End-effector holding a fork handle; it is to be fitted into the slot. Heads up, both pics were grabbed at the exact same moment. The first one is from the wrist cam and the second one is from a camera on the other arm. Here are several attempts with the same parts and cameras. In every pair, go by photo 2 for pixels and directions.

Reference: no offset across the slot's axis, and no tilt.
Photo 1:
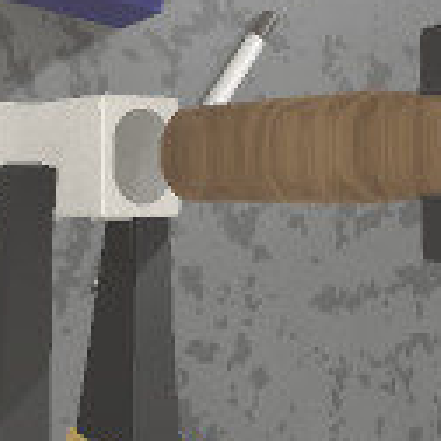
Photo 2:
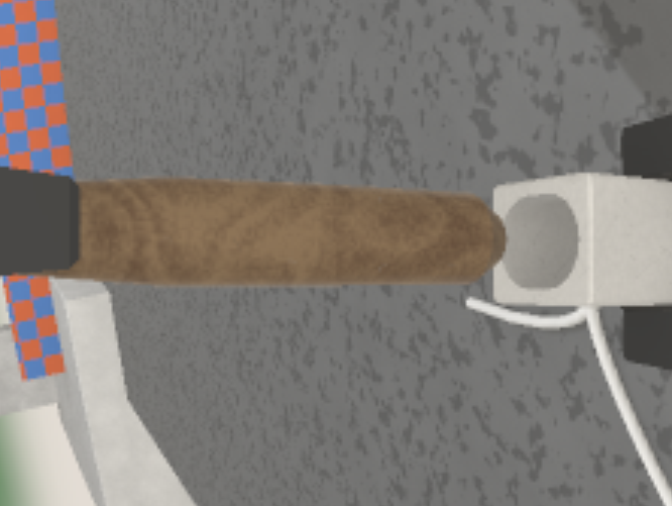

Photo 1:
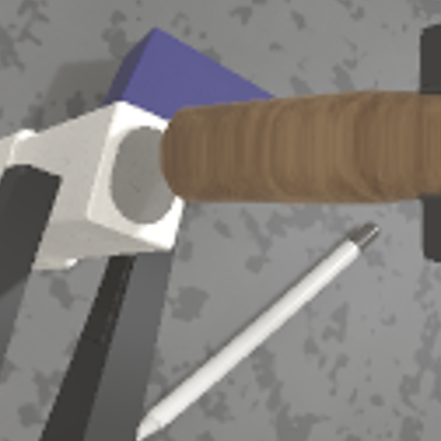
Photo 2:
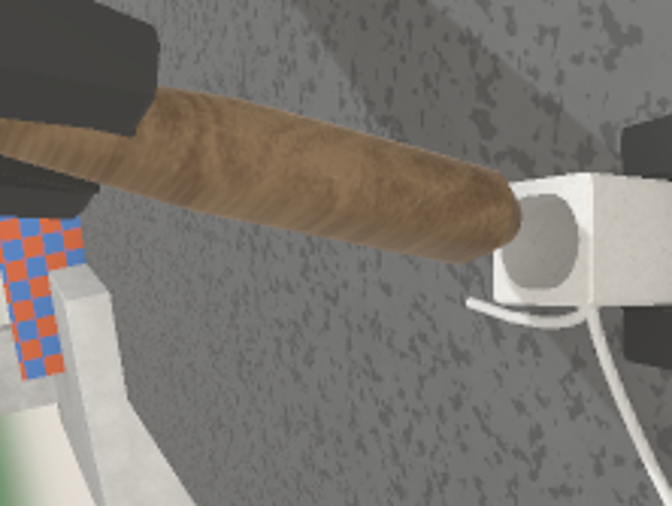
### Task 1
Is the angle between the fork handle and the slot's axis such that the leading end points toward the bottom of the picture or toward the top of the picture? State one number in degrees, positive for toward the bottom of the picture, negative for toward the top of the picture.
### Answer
9
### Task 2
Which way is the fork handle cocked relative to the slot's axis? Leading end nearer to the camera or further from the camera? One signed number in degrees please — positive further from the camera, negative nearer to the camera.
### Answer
3
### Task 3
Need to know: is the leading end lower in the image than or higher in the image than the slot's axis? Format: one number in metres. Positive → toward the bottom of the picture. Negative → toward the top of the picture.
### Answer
-0.0020
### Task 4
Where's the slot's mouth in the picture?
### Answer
x=537, y=241
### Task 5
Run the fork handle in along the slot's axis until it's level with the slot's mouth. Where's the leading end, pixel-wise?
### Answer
x=519, y=225

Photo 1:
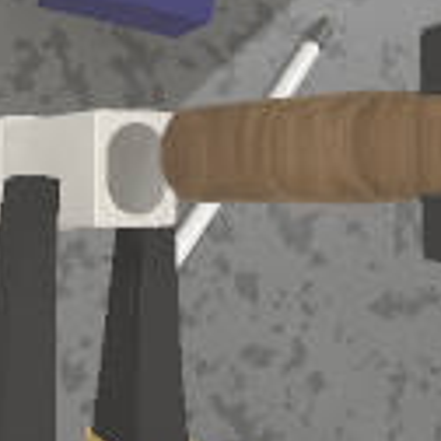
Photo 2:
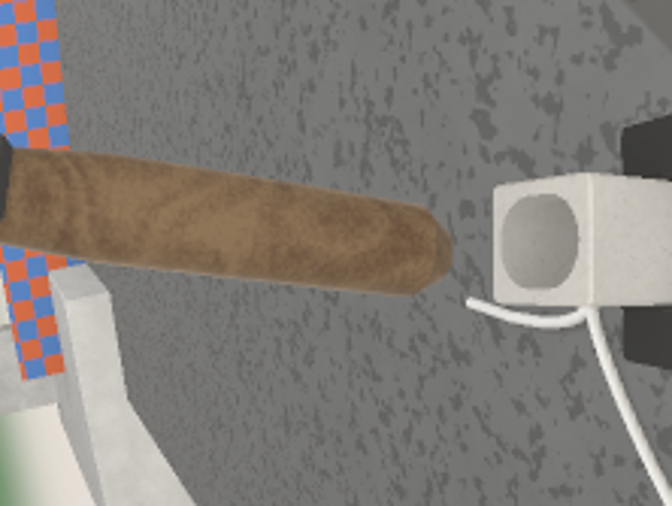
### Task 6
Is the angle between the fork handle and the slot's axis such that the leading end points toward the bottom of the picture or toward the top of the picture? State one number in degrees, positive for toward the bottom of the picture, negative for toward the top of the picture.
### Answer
6
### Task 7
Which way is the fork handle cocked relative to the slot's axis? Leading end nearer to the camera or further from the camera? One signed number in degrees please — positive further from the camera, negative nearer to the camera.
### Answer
0
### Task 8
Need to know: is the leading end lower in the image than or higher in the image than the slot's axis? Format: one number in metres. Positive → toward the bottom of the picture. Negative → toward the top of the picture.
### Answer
0.0018
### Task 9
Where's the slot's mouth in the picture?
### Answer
x=537, y=241
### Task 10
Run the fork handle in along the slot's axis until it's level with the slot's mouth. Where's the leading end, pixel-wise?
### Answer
x=528, y=256

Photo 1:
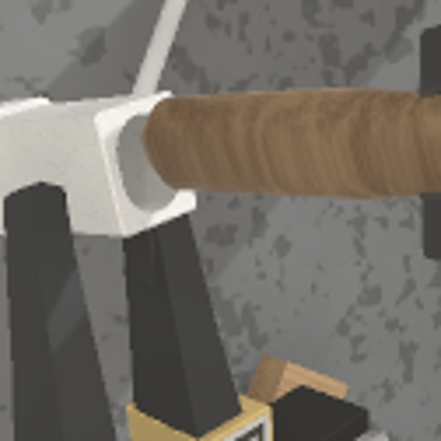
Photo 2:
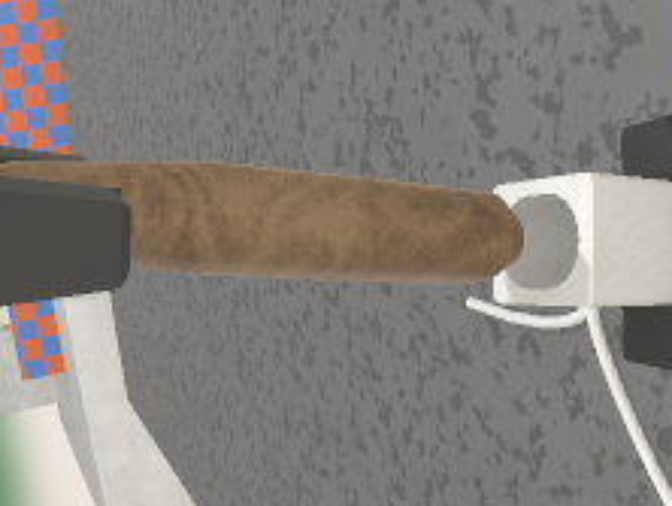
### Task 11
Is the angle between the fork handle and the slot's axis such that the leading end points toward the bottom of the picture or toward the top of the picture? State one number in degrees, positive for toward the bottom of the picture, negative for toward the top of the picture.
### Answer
2
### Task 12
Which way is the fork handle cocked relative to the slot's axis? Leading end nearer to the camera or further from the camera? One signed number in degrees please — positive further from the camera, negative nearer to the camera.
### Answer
2
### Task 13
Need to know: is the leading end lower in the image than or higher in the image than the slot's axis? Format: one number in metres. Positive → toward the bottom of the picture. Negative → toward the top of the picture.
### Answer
0.0001
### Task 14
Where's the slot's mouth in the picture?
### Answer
x=537, y=241
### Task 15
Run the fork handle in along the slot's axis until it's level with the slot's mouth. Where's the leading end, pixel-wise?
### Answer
x=523, y=242

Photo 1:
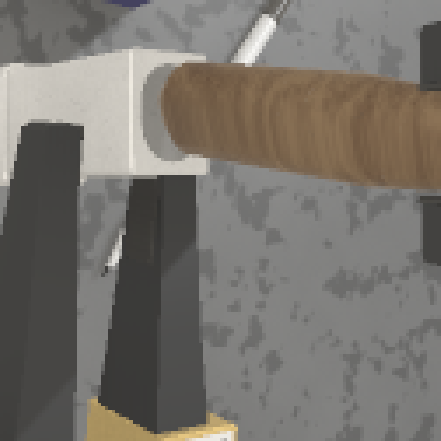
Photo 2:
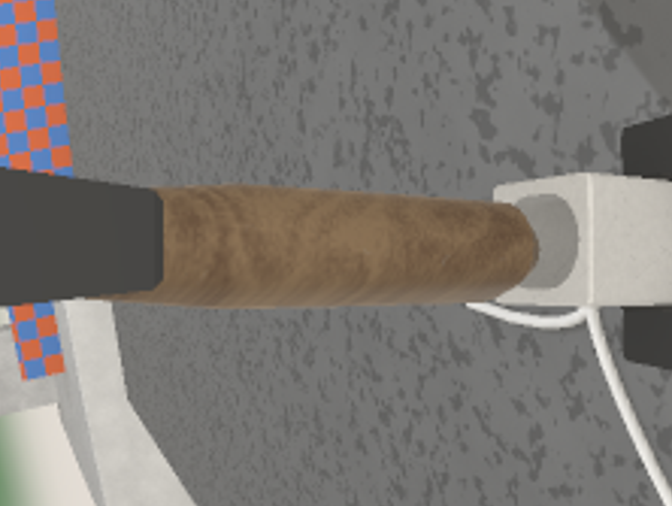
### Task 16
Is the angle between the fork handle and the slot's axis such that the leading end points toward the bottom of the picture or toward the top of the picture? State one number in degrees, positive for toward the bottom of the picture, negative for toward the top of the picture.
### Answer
0
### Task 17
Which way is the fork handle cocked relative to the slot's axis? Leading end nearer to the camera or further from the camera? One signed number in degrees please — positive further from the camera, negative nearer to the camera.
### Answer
8
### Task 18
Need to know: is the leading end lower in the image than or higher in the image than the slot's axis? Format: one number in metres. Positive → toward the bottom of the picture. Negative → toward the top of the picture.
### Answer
0.0015
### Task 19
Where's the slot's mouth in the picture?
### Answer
x=537, y=241
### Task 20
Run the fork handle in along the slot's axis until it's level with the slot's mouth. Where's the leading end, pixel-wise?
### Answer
x=534, y=254
